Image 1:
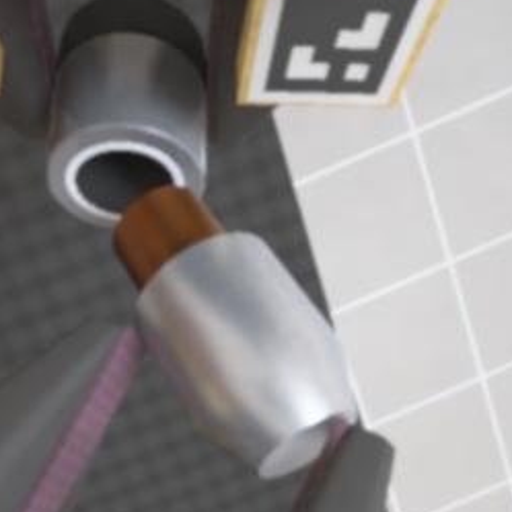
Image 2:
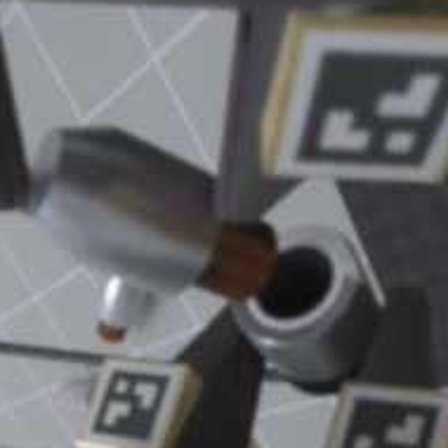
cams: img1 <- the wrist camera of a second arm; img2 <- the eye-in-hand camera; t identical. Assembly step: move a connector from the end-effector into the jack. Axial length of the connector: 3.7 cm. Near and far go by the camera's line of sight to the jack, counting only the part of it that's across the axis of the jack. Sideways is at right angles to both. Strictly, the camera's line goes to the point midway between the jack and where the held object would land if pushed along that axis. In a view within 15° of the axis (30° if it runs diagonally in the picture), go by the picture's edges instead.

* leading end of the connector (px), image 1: (150, 217)
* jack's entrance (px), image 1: (125, 184)
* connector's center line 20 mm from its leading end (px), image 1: (227, 328)
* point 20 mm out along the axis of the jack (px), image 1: (117, 316)
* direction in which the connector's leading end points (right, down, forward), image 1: [-0.46, -0.77, 0.44]
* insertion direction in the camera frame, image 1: [0.03, -0.93, 0.36]
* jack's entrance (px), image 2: (293, 283)
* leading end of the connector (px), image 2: (260, 267)
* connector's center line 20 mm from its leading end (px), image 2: (151, 220)
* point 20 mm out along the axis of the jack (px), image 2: (247, 210)
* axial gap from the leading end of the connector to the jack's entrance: 5.5 mm
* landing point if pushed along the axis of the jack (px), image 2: (272, 284)
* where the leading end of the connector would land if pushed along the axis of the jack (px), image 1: (151, 183)
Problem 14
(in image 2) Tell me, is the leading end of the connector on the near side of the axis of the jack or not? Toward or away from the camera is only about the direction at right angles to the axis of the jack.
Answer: no
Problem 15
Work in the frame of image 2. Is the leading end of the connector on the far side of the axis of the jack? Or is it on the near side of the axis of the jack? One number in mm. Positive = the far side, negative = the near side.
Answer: 2.2
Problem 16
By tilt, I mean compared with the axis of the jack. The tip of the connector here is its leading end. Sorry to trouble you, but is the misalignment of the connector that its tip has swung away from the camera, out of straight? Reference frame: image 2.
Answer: No
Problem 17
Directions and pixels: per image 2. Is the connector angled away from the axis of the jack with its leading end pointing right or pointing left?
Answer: right
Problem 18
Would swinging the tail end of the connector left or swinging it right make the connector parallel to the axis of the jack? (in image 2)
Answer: right
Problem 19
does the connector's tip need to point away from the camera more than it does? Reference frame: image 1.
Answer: no
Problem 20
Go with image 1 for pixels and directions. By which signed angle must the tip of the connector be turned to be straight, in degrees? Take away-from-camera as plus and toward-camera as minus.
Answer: -11°
